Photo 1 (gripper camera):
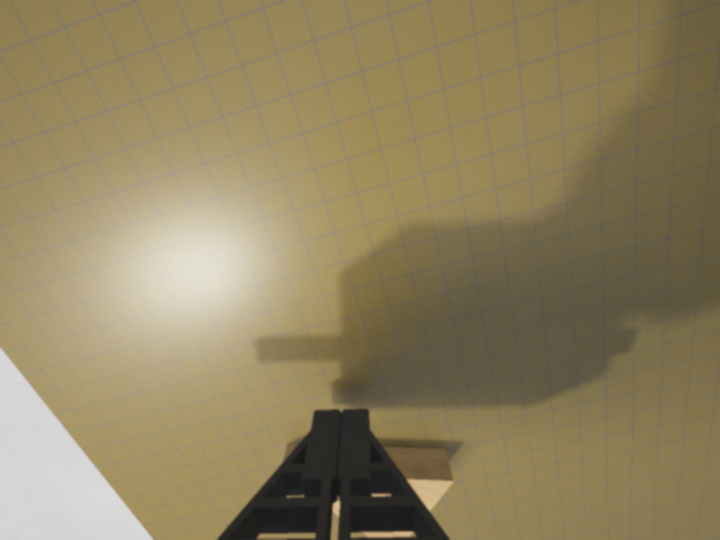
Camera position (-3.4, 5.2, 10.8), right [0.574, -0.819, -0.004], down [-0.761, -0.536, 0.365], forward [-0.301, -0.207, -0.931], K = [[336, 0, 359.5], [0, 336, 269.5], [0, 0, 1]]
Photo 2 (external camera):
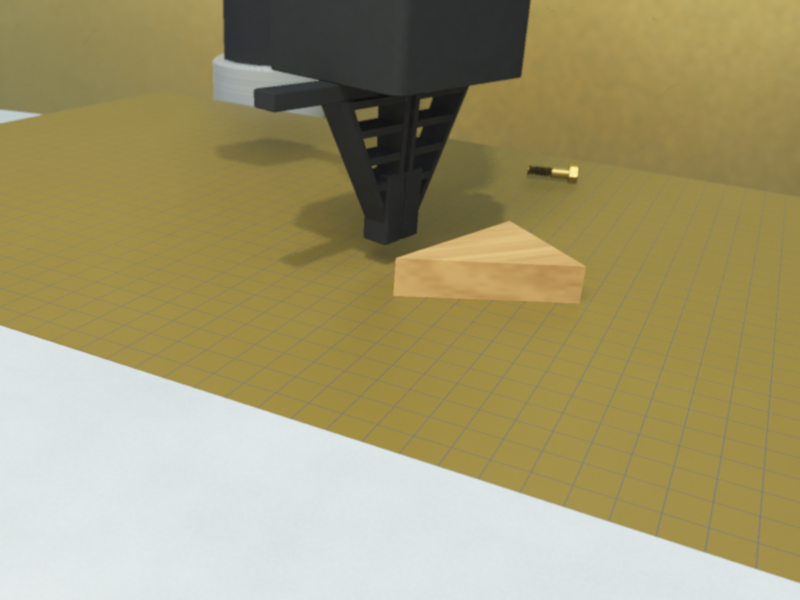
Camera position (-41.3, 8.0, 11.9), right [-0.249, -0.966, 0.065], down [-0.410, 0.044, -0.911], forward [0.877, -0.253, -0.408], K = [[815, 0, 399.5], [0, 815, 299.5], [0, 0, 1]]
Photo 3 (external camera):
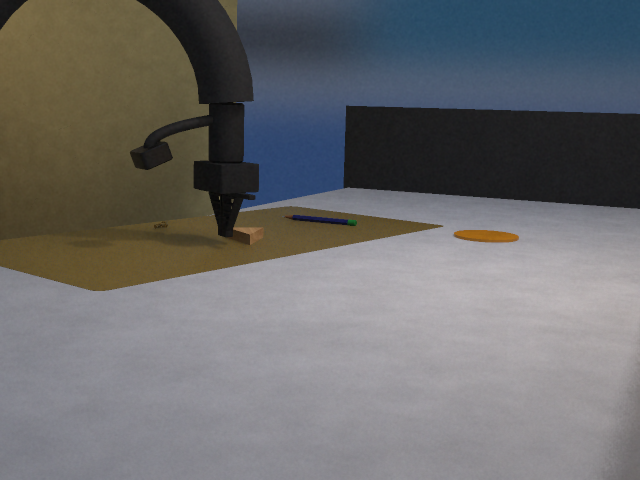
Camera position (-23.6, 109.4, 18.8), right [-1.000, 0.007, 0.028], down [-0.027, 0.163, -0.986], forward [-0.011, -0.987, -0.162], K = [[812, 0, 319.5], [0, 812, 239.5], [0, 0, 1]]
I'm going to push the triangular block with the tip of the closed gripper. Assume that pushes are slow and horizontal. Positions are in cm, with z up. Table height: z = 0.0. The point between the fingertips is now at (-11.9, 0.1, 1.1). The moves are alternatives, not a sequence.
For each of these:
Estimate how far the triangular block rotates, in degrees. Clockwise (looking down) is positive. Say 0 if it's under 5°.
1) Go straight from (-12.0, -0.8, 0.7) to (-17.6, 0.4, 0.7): -33
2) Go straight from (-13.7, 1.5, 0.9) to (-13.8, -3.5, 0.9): 0
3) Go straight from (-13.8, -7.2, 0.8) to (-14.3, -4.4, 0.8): 0
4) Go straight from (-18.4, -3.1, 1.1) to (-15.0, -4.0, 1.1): -39
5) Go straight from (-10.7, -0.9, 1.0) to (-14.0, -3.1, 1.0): 0
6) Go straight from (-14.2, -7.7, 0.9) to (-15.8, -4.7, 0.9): 37
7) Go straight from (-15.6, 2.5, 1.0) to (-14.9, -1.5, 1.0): 0
